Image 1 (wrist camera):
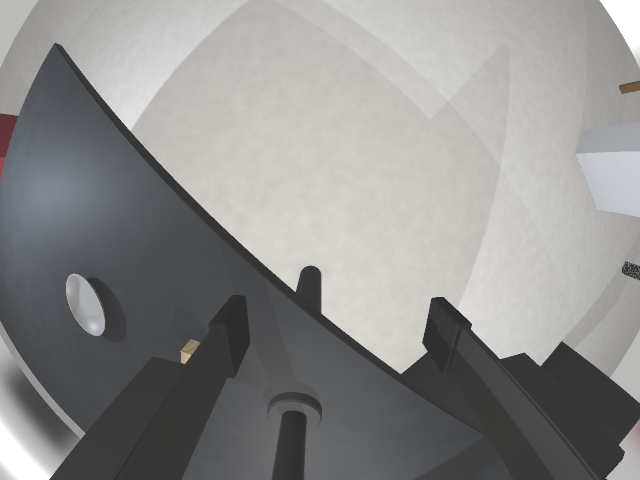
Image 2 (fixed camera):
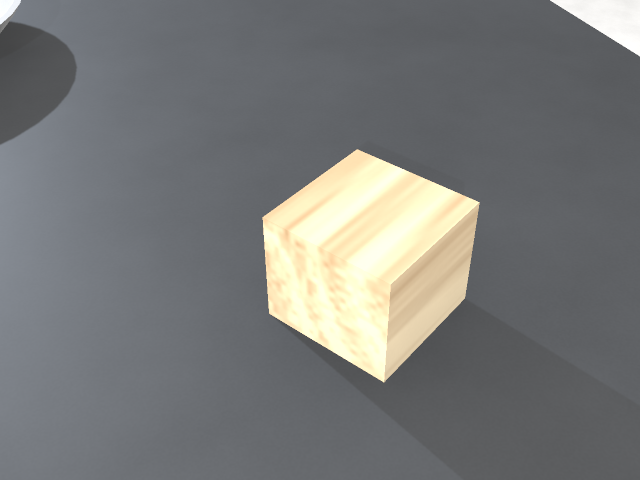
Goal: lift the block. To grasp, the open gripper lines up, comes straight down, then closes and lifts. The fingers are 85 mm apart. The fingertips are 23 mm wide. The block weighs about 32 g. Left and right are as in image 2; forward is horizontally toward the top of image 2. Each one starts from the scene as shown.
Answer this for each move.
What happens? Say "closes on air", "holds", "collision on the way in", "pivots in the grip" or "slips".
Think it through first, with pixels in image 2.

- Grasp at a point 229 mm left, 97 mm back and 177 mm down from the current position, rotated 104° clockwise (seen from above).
Open fingertips: (340, 407) and (518, 222)
Their height above the table: 14 mm
Way in: clear.
The fingers overlap it by 20 mm from their tips.
Width at the pads: 39 mm
Once gripped, the pads press on it head-on.
Weight: about 32 g
Center of mass: (369, 260), 18 mm horizontally from the middle of where it's gripped
The pads can hold that.
Answer: holds

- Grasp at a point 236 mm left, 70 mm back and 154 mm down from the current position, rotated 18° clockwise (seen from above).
Open fingertips: (298, 113) and (554, 238)
Their height above the table: 37 mm
Way in: clear.
Between the pads: nothing. They close 3 mm short of it.
Answer: closes on air

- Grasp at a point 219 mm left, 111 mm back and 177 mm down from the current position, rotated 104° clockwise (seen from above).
Open fingertips: (389, 457) and (564, 252)
Their height above the table: 14 mm
Way in: clear.
Between the pads: nothing. They close 7 mm to the side of it.
Answer: closes on air

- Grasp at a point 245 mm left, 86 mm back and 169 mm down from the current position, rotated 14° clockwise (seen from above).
Open fingertips: (260, 193) and (525, 326)
Their height above the table: 22 mm
Way in: clear.
The fingers overlap it by 12 mm from their tips.
Width at the pads: 39 mm
Once gripped, the pads press on it head-on.
Weight: about 32 g
Center of mass: (369, 260), 0 mm horizontally from the middle of where it's gripped
The pads can hold that.
Answer: holds

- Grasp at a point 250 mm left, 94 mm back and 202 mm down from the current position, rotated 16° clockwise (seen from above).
Open fingertips: (251, 291) and (488, 441)
Their height above the table: -11 mm
Way in: a finger hits the table at (520, 388).
Answer: collision on the way in
